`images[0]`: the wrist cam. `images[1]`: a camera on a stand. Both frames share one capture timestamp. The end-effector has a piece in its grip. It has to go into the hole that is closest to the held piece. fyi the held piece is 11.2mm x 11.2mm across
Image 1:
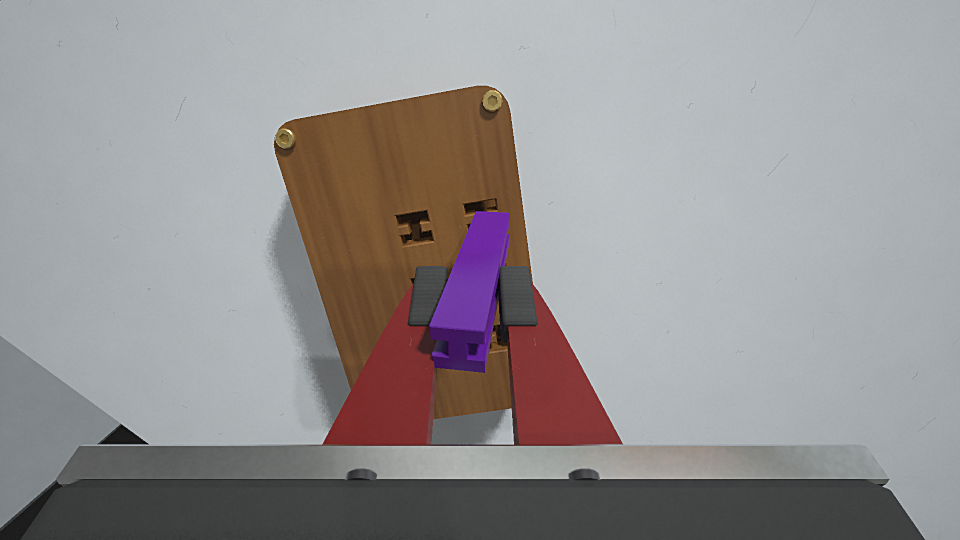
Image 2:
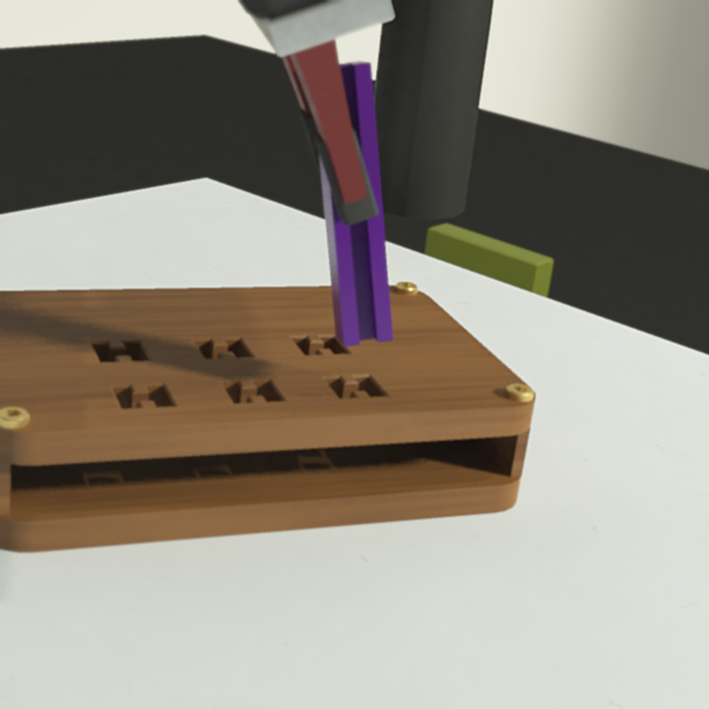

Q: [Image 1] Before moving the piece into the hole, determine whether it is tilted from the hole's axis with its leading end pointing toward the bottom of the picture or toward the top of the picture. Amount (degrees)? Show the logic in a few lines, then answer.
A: Leading end at x=492, y=227
50 mm back along its center line: x=466, y=317
If it were straight, that would be at x=502, y=285
The difference has a component of 35.1 px toward the bottom of the picture
At about 4.12 px/mm, that's 35.1 / 4.12 = 8.5 mm
Its tail end leans asin(8.5 / 50) = 10° that way, so its leading end points toward the top of the picture
Answer: Up, 10°
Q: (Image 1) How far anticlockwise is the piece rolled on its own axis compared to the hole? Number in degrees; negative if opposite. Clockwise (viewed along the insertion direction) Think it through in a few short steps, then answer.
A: Across its leading end, its midline runs from x=476, y=226 to x=509, y=228
Matched to the hole, that would run from x=476, y=229 to x=509, y=225
So it's rolled about 10° clockwise
Answer: -10
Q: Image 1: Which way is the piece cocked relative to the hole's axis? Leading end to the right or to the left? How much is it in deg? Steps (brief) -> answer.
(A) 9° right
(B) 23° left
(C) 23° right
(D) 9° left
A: Leading end at x=492, y=227
50 mm back along its center line: x=466, y=317
If it were straight, that would be at x=502, y=285
The difference has a component of 35.5 px to the left
At about 4.51 px/mm, that's 35.5 / 4.51 = 7.9 mm
Its tail end leans asin(7.9 / 50) = 9° that way, so its leading end points to the right
Answer: A
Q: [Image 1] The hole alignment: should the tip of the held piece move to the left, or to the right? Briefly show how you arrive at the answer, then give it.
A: Leading end at x=492, y=227, hole at x=482, y=217
Gap along the axis ≈ 13.5 mm
Pushed straight in, it lands at x=491, y=218
Its miss has a component of 9.1 px to the right
Scale that way ≈ 2.76 px/mm
Offset = 9.1 / 2.76 = 3.3 mm
Answer: Left
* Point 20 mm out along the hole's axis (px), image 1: x=483, y=232
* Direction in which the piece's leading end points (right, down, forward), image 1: [0.16, -0.49, 0.86]
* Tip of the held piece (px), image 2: x=364, y=338
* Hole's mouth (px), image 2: x=355, y=386
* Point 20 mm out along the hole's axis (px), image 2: x=365, y=306
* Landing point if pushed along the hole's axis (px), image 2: x=357, y=392
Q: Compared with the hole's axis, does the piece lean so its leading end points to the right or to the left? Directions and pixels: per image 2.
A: Right
